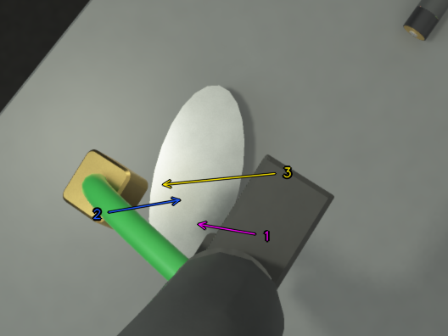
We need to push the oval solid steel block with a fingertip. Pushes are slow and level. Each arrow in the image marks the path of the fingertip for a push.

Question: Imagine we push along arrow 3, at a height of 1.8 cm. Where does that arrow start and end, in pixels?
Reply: From [274, 173] to [163, 184]

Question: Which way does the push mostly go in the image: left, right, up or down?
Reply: left

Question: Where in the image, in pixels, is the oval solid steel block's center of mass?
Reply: [197, 180]

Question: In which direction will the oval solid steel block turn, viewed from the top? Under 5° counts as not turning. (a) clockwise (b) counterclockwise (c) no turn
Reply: c
